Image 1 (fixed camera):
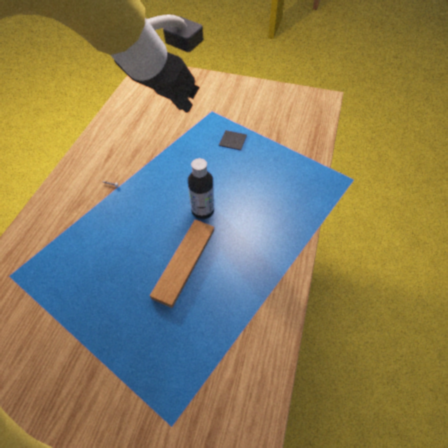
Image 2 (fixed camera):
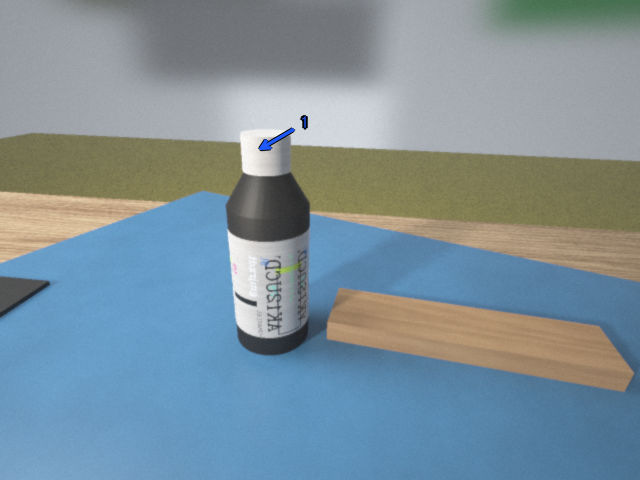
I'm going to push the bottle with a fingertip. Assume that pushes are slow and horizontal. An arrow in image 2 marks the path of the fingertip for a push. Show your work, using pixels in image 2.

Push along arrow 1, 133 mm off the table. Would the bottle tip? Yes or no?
Center of mass: (270, 258)
Path: (292, 129) to (260, 148)
The push is 133 mm up, and the edge of the base is 25 mm past the center of mass.
Tipping takes table friction over about 0.2, and most tables have more.
Answer: Yes
